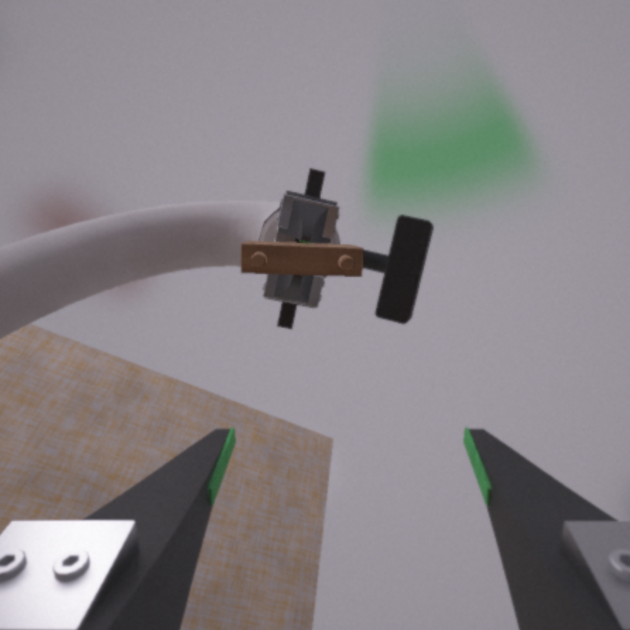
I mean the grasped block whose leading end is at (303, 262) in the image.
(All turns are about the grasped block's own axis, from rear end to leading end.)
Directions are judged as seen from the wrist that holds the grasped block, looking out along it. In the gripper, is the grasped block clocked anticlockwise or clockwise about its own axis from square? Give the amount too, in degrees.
10.3° clockwise

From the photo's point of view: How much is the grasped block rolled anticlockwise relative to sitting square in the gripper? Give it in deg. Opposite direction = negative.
10.3

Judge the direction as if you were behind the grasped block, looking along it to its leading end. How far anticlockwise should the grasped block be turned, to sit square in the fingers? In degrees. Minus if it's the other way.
10.3

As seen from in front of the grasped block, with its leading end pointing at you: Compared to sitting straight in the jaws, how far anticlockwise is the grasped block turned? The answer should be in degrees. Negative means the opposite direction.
10.3
